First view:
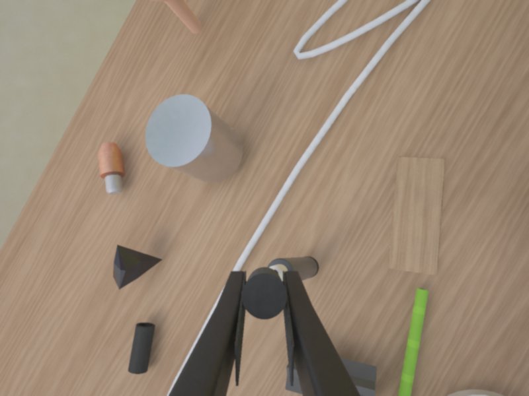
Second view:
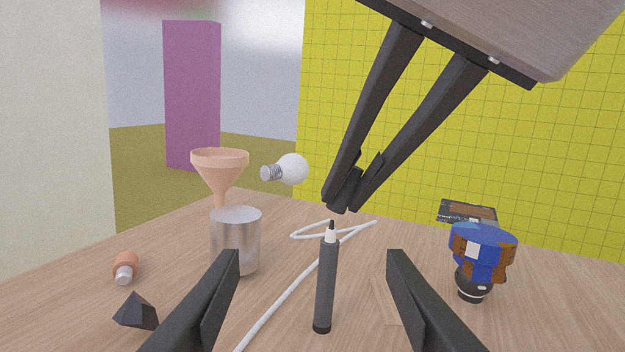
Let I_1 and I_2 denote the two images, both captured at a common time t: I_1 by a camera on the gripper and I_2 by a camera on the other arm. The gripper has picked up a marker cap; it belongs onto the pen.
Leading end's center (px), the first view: (264, 284)
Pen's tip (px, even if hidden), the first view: (270, 275)
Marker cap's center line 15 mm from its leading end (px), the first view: (264, 289)
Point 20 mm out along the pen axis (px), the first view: (252, 278)
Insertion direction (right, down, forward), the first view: [0.31, 0.15, 0.94]
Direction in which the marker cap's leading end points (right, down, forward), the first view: [0.00, 0.14, 0.99]
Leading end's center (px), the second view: (334, 209)
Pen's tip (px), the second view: (332, 220)
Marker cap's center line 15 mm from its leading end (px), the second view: (344, 187)
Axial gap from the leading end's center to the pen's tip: 8 mm
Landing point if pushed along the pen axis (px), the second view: (333, 222)
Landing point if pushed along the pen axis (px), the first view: (270, 282)

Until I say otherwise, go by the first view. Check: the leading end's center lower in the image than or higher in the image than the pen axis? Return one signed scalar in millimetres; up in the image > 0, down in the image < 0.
-3

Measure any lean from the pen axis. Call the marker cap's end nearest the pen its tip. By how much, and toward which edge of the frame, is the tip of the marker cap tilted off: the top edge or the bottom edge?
5° toward the top edge

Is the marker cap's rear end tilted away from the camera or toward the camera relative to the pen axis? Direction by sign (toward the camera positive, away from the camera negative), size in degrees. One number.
17

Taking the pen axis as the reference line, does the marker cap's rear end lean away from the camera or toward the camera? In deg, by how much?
Toward, 17 deg

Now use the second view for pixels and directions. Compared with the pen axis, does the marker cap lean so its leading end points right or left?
Left
